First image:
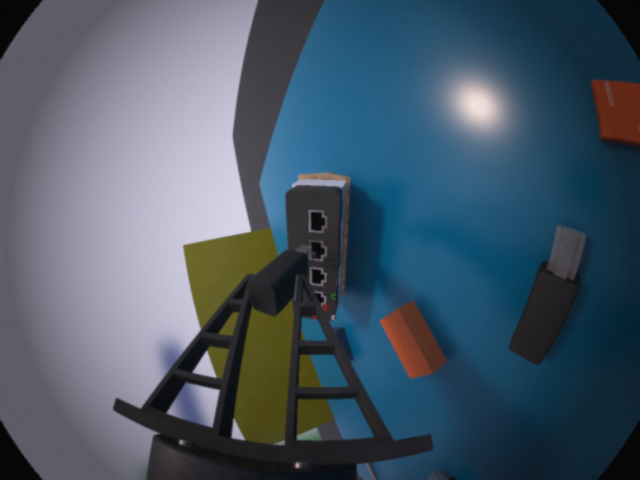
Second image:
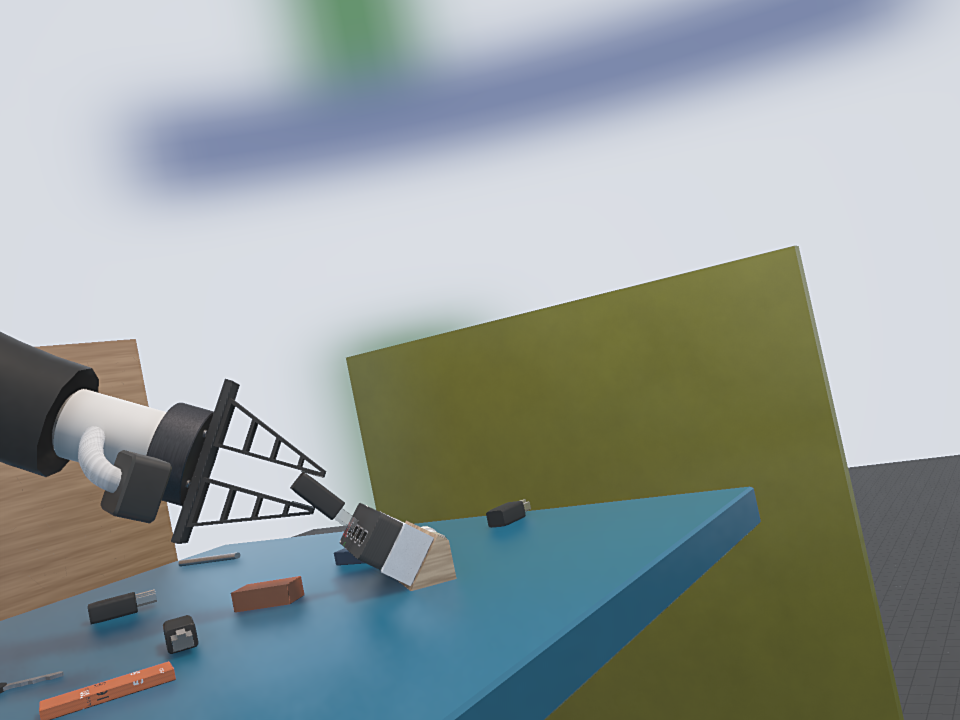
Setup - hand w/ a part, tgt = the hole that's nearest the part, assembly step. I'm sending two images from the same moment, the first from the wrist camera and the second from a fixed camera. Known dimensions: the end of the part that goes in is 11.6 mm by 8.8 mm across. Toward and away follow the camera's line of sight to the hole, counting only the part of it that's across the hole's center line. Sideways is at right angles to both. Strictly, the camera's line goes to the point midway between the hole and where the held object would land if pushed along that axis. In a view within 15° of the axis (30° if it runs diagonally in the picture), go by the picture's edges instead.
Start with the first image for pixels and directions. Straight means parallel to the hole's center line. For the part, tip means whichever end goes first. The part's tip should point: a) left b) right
a

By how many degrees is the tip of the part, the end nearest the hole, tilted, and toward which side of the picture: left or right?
10° to the right

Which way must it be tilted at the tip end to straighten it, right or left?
left

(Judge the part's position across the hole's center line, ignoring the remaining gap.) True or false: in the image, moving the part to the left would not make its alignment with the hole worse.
False

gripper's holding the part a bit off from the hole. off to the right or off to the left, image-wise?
to the left

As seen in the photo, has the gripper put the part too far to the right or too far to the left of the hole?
It has put it too far to the left.
